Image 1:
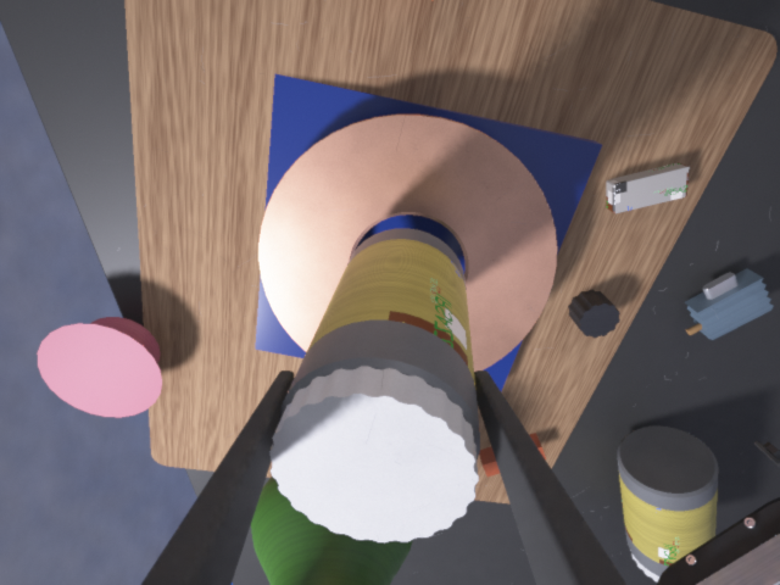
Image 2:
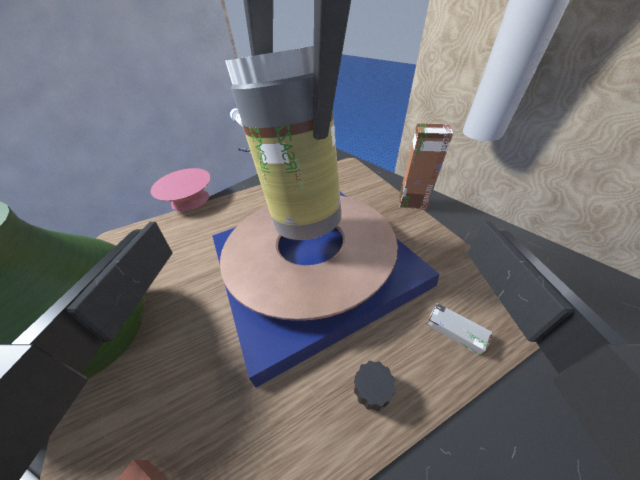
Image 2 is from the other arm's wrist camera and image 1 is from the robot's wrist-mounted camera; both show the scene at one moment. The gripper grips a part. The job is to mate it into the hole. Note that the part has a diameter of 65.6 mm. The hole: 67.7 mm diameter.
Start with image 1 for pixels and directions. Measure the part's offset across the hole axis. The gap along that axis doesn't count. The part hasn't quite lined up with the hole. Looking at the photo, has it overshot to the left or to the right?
It has overshot to the left.
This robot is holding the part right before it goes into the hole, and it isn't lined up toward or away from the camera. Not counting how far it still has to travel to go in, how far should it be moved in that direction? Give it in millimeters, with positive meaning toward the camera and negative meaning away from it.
-2.3 mm
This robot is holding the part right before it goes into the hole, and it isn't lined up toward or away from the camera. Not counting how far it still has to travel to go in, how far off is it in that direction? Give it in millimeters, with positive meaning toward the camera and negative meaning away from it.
+2.3 mm
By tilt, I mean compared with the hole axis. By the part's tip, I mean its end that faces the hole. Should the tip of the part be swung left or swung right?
It should be swung left.
